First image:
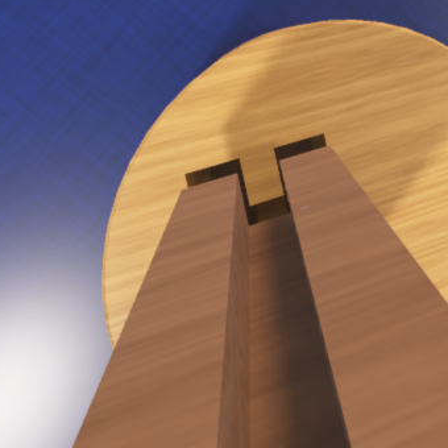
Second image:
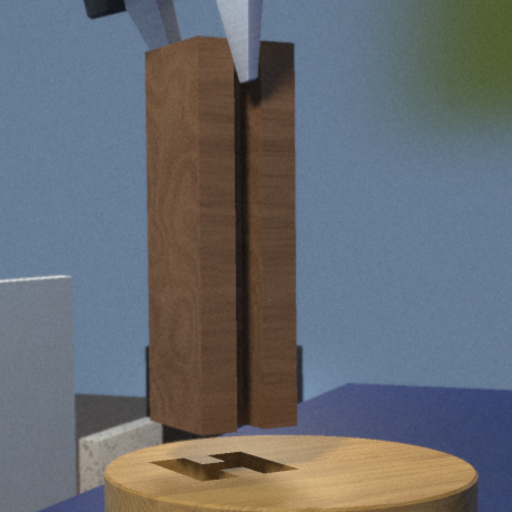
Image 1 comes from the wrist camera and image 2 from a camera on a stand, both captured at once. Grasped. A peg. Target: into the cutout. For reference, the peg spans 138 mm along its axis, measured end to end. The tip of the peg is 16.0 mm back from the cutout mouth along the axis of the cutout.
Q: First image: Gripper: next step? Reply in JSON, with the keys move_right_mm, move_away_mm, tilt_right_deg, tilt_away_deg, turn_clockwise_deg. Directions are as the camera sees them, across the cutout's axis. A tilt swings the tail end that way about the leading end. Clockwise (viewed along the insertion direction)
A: {"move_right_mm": -0.1, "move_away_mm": 0.0, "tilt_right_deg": 0, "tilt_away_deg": 0, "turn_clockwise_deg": 0}
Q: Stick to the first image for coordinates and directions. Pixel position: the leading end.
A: [274, 240]
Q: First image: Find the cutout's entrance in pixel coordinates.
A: [271, 221]
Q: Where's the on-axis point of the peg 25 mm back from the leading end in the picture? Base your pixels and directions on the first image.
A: [279, 279]
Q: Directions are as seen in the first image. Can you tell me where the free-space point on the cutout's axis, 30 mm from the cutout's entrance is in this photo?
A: [276, 260]
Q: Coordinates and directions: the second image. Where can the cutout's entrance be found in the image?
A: [222, 465]
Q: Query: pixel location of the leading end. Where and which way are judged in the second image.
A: [222, 423]
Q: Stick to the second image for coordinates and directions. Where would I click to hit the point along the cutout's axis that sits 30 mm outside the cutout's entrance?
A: [221, 385]
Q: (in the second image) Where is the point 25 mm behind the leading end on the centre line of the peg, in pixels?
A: [221, 356]
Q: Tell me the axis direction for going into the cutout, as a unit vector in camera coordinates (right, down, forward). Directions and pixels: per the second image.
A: [0.01, 1.00, 0.06]
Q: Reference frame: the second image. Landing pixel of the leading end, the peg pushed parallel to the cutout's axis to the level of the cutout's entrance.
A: [222, 465]
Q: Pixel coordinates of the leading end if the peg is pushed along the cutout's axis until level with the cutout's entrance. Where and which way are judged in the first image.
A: [272, 221]
